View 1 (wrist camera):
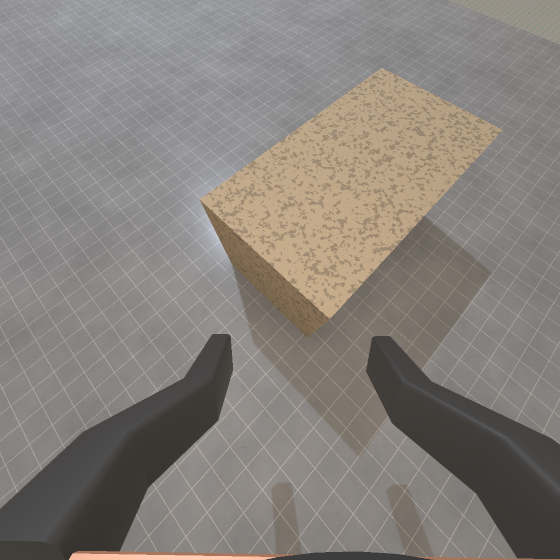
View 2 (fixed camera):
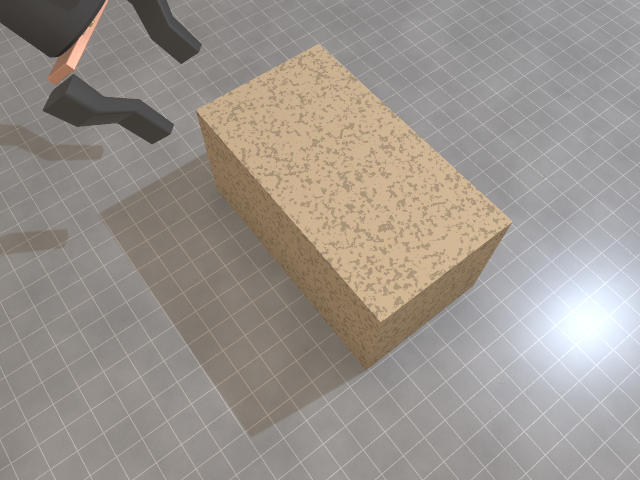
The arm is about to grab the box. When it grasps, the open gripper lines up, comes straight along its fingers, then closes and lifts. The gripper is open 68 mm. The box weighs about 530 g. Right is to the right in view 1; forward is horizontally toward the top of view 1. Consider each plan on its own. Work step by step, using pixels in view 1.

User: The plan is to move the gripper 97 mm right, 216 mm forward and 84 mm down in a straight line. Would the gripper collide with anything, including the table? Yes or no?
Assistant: Path of the gripper's tip: [300, 354] to [369, 166]
Height above the table: 97 mm to 13 mm
After 48 mm, a finger hits the box at [270, 270].
Answer: Yes

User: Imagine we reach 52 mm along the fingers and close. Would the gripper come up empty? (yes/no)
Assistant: Open fingertips: [247, 306] and [341, 307]
Their height above the table: 57 mm
Way in: a finger hits the box at [346, 297].
Answer: yes

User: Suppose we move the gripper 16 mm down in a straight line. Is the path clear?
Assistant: Path of the gripper's tip: [300, 354] to [297, 355]
Height above the table: 97 mm to 82 mm
Nothing is in the way.
Answer: Yes

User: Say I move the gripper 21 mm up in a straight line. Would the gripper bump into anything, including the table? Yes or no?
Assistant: Path of the gripper's tip: [300, 354] to [304, 353]
Height above the table: 97 mm to 118 mm
Nothing is in the way.
Answer: No
